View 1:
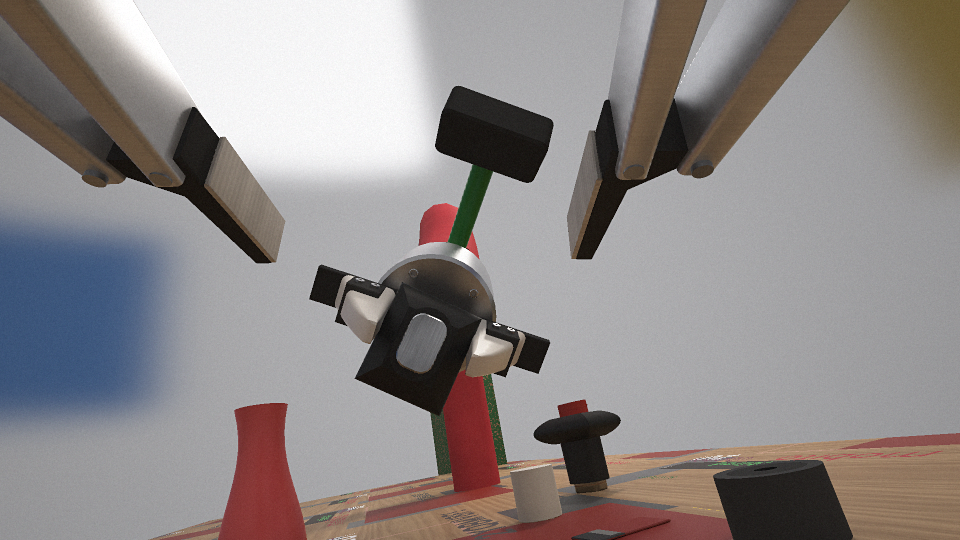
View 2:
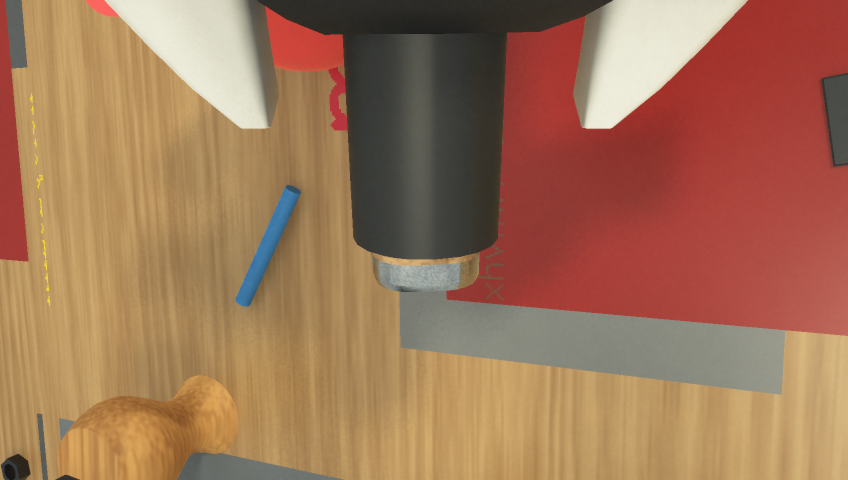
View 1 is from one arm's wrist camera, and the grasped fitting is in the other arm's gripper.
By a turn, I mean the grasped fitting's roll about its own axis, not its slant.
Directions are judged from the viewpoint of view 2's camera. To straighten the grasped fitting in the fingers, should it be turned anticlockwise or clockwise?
clockwise

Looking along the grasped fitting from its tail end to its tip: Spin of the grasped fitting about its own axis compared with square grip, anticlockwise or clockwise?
anticlockwise

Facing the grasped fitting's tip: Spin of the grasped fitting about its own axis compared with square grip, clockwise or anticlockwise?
clockwise
